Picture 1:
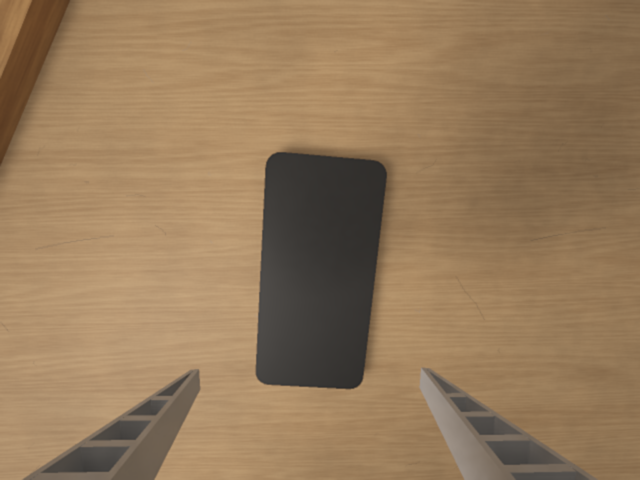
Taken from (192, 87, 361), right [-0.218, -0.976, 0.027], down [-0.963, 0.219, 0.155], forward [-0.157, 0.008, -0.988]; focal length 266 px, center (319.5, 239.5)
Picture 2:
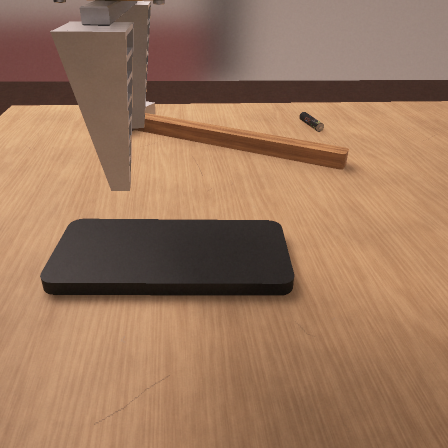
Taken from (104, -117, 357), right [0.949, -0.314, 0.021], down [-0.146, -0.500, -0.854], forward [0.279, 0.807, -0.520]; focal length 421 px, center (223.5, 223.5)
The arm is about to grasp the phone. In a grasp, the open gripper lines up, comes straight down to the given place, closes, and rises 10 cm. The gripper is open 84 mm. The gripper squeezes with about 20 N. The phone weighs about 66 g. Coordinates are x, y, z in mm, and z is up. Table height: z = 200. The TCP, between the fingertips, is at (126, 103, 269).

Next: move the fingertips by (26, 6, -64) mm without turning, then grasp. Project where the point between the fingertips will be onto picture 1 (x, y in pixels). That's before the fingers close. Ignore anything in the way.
(293, 272)

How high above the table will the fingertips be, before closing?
6 mm

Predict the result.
A finger hits the phone on the way in.

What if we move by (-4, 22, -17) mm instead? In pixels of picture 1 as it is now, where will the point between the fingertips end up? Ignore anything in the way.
(265, 372)

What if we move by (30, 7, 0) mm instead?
(273, 309)
